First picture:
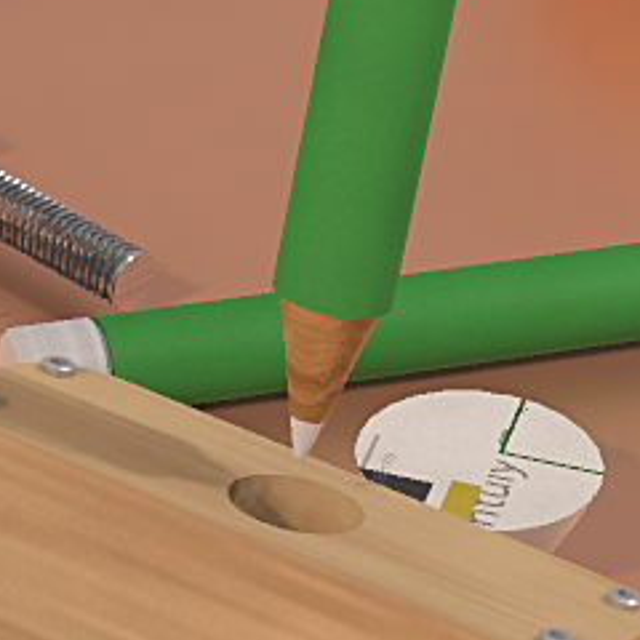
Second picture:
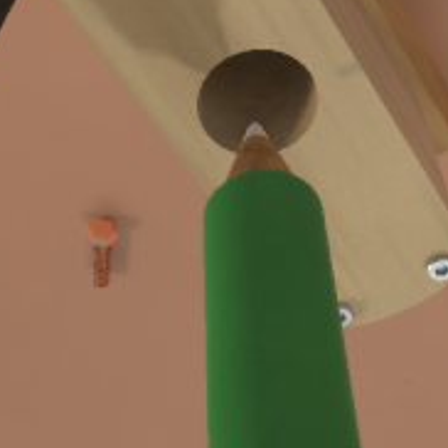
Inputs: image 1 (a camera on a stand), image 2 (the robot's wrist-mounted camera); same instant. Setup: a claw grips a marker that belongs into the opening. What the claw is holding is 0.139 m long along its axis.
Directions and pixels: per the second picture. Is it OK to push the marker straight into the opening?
Yes. It's lined up and straight, so slide it straight in.
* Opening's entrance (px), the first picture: [296, 503]
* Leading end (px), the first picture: [299, 456]
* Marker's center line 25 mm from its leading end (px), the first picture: [337, 270]
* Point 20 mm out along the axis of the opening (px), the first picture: [326, 357]
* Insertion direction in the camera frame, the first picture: [-0.19, 0.91, 0.36]
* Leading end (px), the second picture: [254, 127]
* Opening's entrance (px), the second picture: [257, 104]
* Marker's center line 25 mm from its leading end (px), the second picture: [264, 235]
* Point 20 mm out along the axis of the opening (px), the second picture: [265, 184]
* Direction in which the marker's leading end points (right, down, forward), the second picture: [0.04, -0.67, 0.74]
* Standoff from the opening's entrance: 6.5 mm
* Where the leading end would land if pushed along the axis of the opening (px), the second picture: [252, 103]
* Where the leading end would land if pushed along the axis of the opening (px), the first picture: [289, 503]
